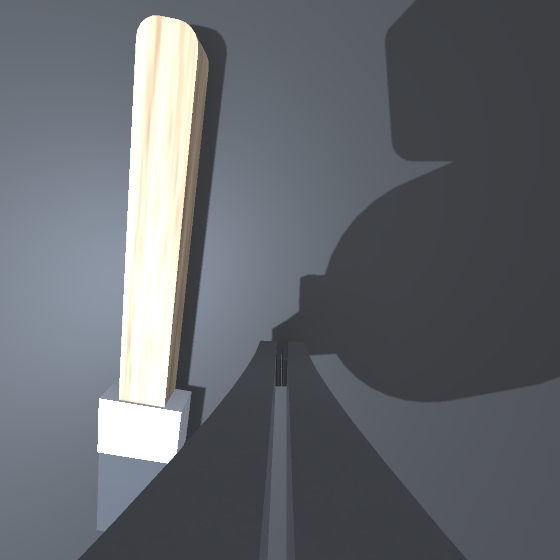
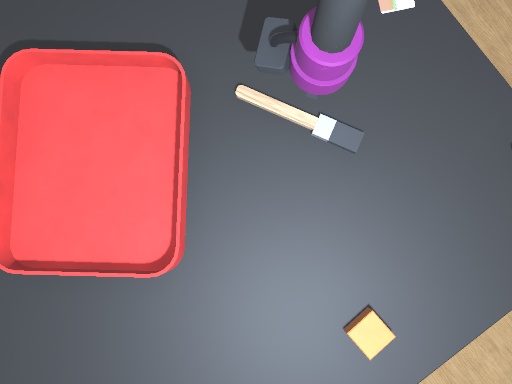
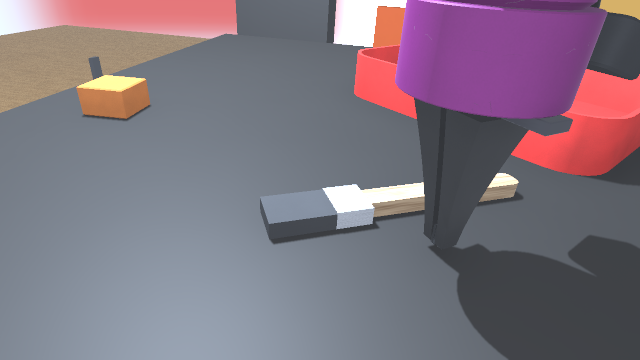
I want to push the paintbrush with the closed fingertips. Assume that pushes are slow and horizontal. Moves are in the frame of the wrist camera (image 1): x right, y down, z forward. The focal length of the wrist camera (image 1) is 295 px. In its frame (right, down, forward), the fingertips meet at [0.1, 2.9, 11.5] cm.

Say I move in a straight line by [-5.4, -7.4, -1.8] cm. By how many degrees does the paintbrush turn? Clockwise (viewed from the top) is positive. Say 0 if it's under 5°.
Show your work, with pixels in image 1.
The push goes from [281, 352] to [119, 142].
In image 1, it goes mostly up.
The center of mass is at [150, 362].
The push's line passes right of the center of mass.
Pushing up, right of the center of mass, turns it counterclockwise.
Answer: -15

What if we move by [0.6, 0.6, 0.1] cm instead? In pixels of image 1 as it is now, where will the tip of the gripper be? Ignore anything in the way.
[296, 369]

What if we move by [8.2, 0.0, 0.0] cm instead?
[492, 352]

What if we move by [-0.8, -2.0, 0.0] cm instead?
[261, 302]
